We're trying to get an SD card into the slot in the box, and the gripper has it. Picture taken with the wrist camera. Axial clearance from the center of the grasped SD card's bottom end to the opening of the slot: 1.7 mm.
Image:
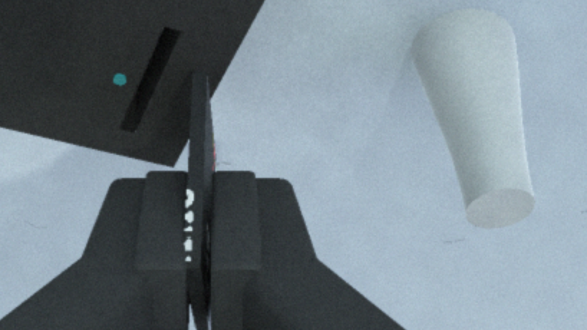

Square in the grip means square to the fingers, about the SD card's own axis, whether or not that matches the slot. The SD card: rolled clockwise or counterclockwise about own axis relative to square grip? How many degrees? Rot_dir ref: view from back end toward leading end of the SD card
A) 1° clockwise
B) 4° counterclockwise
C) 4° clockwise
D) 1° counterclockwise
B

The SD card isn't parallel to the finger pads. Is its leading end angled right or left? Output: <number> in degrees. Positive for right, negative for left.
1

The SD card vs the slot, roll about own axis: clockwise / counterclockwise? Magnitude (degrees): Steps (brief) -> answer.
Across its leading end, its midline runs from (199, 124) to (212, 124)
Matched to the slot, that would run from (199, 123) to (212, 126)
So it's rolled about 23° counterclockwise
Answer: Counterclockwise, 23°

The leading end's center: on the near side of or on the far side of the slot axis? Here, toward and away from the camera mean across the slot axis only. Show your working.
Leading end at (206, 124), slot at (148, 85)
Gap along the axis ≈ 1.7 mm
Pushed straight in, it lands at (206, 116)
Its miss has a component of 26.8 px to the far side
Scale that way ≈ 4.29 px/mm
Offset = 26.8 / 4.29 = 6.2 mm
Answer: Far side

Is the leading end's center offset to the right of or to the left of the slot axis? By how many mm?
Right, 9.1 mm
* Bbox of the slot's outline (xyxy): [119, 28, 181, 135]
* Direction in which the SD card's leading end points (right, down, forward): [0.02, -0.78, 0.63]
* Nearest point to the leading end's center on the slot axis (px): (147, 94)
